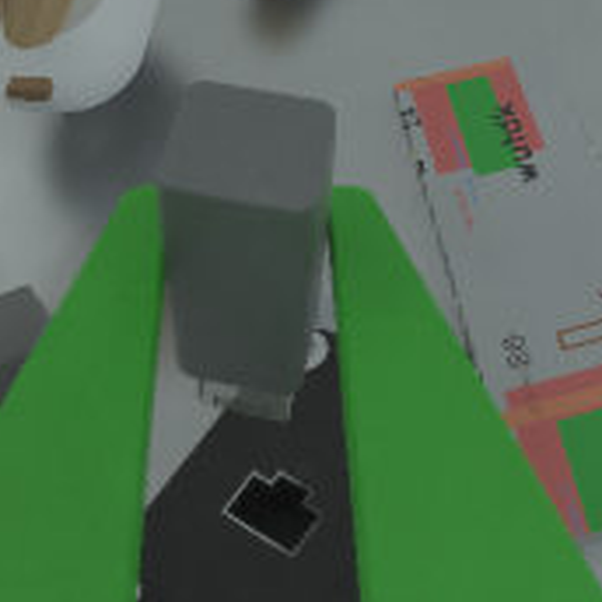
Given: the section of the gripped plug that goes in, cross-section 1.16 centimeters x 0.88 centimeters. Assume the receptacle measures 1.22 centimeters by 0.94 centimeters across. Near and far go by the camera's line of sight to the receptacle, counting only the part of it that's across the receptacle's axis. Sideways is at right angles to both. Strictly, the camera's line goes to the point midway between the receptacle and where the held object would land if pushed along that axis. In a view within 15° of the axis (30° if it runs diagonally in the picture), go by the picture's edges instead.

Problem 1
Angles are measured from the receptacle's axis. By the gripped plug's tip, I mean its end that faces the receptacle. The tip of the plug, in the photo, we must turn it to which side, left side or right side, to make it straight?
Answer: right
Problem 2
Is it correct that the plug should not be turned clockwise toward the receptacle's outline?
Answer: No
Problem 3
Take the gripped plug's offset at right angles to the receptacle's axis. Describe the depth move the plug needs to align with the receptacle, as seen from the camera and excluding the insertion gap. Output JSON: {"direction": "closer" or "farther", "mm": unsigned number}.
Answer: {"direction": "closer", "mm": 7.7}
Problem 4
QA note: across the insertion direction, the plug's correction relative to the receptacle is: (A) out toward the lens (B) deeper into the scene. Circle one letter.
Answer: A
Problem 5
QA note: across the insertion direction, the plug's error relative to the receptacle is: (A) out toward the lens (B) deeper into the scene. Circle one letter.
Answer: B
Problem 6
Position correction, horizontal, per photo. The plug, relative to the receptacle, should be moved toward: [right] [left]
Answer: Left
